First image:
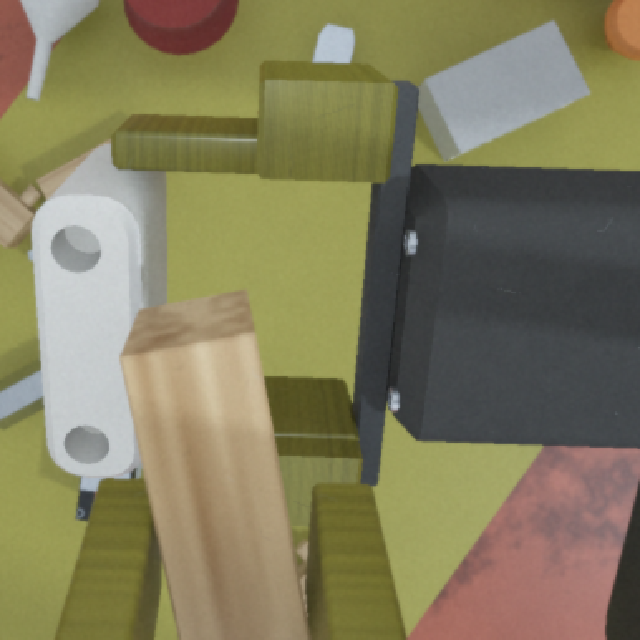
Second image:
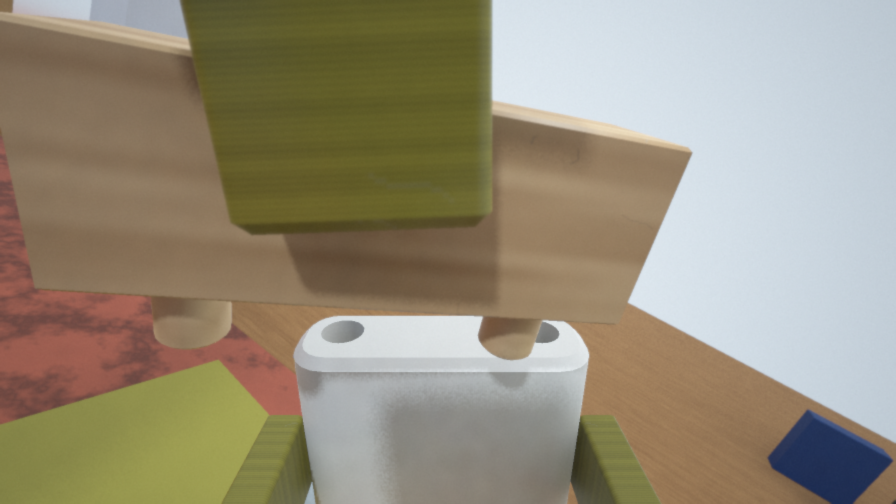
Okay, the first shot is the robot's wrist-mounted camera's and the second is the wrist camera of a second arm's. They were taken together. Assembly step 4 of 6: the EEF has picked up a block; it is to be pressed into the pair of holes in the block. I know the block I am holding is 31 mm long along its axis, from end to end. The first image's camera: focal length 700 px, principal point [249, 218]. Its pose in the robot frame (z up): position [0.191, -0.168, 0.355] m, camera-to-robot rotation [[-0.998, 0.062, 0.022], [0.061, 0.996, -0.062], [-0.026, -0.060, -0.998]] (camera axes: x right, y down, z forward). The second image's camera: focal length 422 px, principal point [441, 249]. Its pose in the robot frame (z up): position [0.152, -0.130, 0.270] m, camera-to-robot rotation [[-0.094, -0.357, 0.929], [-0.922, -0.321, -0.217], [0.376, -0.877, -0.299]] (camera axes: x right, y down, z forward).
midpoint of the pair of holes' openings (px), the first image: [81, 352]
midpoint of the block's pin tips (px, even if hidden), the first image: [228, 458]
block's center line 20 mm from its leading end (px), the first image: [231, 529]
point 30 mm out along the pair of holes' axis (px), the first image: [31, 462]
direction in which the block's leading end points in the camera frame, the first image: [-0.05, -0.13, 0.99]
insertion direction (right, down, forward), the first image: [0.00, -0.32, 0.95]
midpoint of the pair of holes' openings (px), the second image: [440, 331]
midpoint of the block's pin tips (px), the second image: [363, 339]
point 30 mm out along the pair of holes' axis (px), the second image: [440, 182]
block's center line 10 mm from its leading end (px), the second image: [373, 270]
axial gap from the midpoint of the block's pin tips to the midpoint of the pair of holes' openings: 15.4 mm
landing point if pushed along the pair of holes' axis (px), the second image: [370, 432]
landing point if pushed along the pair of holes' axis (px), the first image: [230, 403]
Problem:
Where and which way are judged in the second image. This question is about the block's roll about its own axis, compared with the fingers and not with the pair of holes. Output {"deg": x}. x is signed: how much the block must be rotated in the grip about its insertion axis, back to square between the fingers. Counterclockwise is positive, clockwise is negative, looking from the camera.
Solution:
{"deg": -11.7}
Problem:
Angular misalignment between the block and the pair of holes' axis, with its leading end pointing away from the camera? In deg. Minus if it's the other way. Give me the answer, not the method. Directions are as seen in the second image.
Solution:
3.6
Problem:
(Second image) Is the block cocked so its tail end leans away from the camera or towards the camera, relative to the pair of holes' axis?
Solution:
towards
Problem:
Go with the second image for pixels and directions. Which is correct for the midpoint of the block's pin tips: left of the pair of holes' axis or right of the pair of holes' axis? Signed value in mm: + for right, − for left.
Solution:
-12.1
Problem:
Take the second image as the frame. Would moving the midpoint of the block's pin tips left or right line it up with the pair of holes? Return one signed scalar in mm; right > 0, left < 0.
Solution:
12.1
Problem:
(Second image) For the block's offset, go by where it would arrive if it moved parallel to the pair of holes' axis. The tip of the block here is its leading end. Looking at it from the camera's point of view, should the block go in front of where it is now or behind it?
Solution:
behind
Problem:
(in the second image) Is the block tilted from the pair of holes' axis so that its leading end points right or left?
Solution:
left
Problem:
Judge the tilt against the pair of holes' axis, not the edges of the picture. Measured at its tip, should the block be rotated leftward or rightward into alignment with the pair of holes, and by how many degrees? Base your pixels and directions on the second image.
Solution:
Rightward, 10.9°
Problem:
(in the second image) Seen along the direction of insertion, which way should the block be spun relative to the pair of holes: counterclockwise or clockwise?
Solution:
It should be spun clockwise.
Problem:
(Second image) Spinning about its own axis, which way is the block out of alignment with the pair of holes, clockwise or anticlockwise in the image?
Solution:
It's out anticlockwise.
